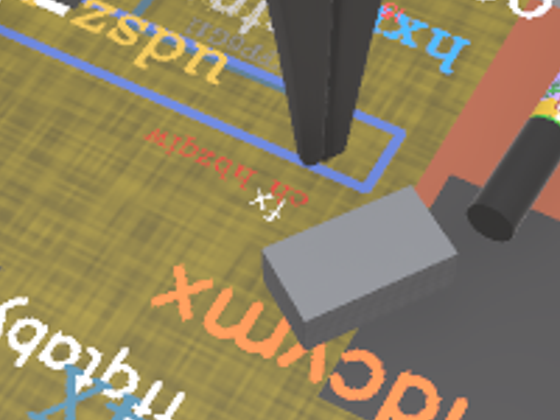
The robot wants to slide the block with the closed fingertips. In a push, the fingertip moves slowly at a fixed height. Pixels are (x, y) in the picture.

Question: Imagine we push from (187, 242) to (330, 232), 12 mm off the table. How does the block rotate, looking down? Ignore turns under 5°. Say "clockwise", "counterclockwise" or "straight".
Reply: straight
